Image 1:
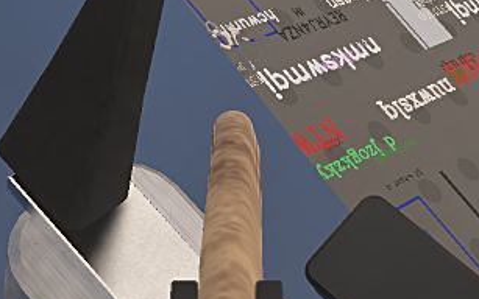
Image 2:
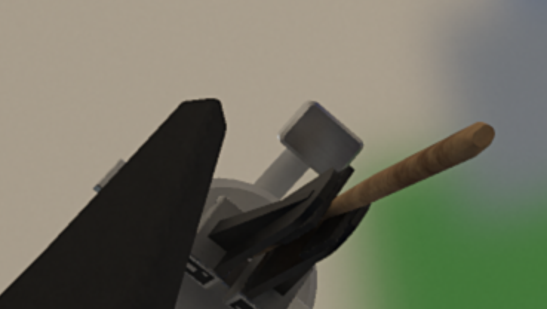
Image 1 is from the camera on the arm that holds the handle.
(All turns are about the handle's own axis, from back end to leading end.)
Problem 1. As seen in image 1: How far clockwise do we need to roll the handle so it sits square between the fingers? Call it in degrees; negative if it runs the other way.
16
